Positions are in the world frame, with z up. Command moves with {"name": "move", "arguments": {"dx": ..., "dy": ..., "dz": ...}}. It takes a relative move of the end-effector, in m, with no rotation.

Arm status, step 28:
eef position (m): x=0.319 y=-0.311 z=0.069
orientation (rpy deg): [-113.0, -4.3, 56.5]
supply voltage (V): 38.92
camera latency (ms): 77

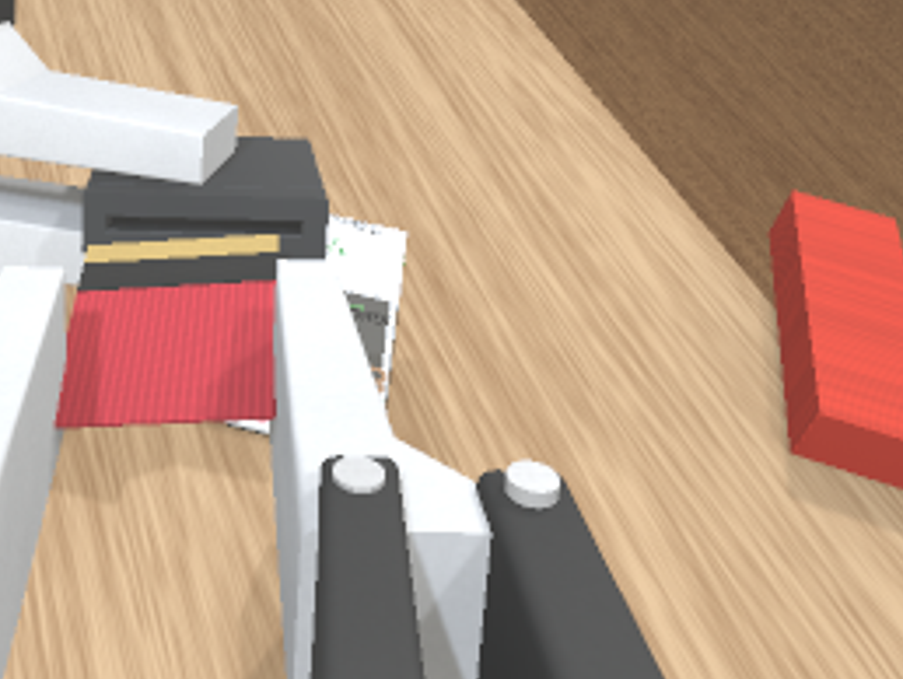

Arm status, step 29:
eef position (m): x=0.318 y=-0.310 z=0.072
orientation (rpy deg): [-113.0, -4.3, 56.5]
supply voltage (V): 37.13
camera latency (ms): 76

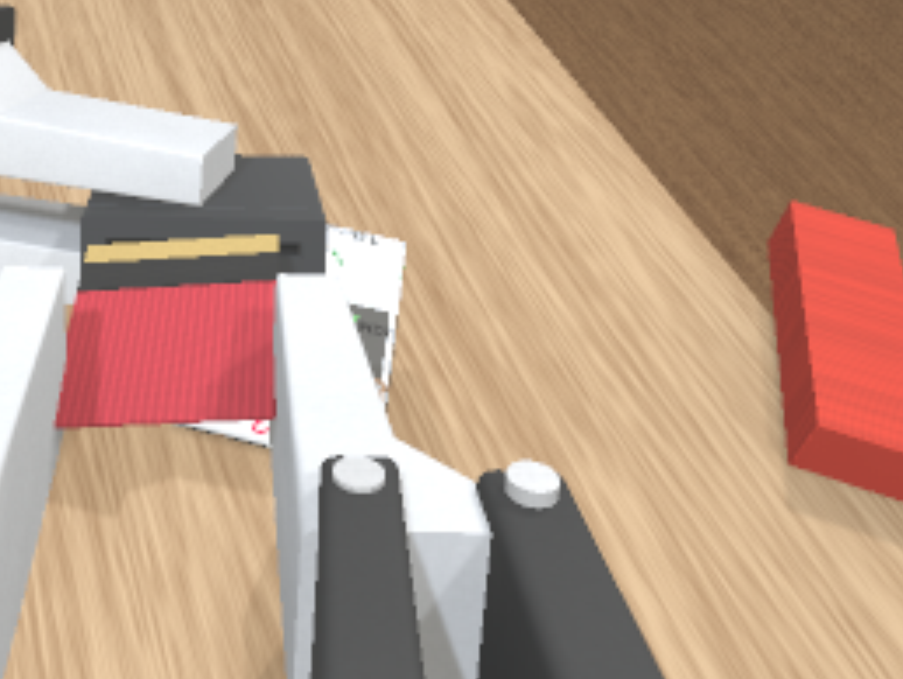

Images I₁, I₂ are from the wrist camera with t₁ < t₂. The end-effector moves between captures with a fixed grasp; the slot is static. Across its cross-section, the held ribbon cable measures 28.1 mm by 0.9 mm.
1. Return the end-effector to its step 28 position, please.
{"name": "move", "arguments": {"dx": 0.001, "dy": -0.001, "dz": -0.003}}
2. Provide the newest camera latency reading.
76 ms
